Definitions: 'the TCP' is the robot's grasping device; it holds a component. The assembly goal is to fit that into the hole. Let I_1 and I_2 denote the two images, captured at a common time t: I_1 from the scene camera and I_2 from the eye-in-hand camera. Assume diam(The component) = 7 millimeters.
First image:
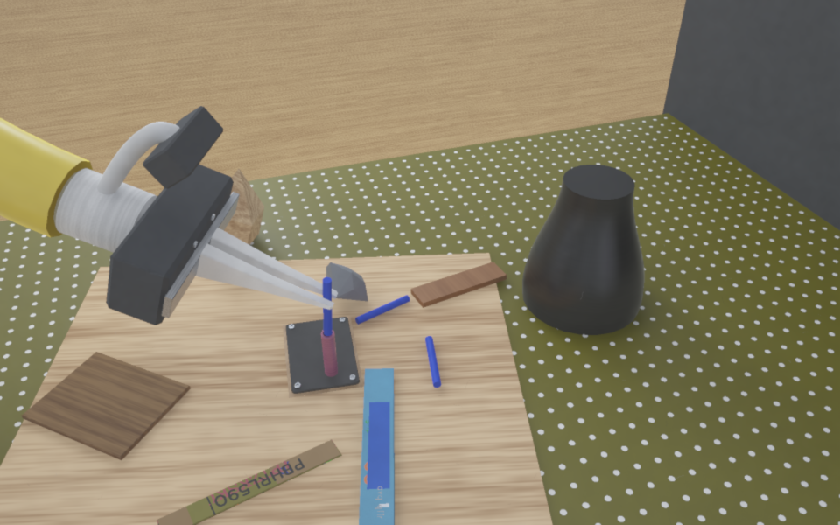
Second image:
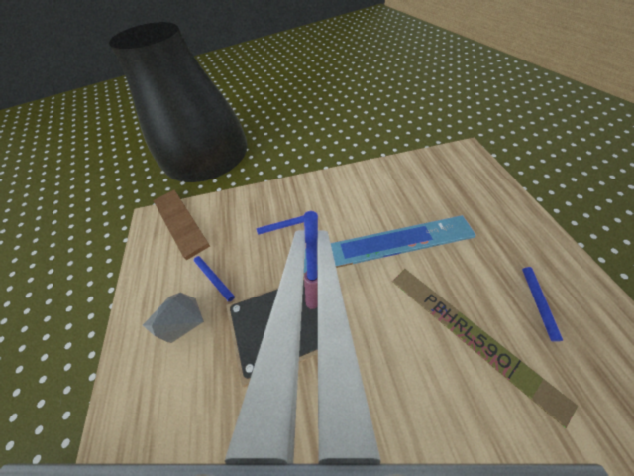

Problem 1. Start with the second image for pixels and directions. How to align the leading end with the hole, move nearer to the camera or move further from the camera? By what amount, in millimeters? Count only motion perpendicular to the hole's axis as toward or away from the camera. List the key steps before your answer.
The second image: leading end at [312, 275], hole at [312, 275]
The first image: leading end at [327, 332], hole at [327, 333]
Let g be the gap along the axis, d the offset away from the second image's camera, and s the offset to the right in the second image
s ≈ 0.0 mm
In the second image it looks 0.4 mm out along the axis: 0.46 g + 0.89 d = 0.4
In the first image it looks 0.2 mm out along the axis: 0.7 g - 0.23 d - 0.68 s = 0.2
Solving: g = 0.4 mm, d = 0.3 mm
So: nearer, 0.3 mm
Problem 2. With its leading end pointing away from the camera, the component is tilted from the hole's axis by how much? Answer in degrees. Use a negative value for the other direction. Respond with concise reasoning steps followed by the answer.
If it were straight, the component would be seen about 27° from end-on
It's seen about 30° from end-on
Its rear end leans 30 - 27 = 3° further from the camera, so its leading end points nearer to the camera
So: -3
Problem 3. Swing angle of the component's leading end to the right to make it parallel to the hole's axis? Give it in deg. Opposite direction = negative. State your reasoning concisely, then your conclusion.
Leading end at [312, 275]
50 mm back along its center line: [311, 226]
If it were straight, that would be at [312, 230]
The difference has a component of 1.1 px to the left
At about 1.92 px/mm, that's 1.1 / 1.92 = 0.6 mm
Its rear end leans asin(0.6 / 50) = 1° that way, so its leading end points to the right
So: -1
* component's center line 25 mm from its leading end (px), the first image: [327, 311]
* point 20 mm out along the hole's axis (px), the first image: [325, 315]
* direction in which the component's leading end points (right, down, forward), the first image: [-0.07, 0.76, 0.64]
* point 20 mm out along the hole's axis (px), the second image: [312, 260]
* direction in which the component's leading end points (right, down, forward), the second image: [0.00, 0.62, 0.78]
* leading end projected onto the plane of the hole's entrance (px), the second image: [312, 275]
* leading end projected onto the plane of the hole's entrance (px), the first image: [327, 333]
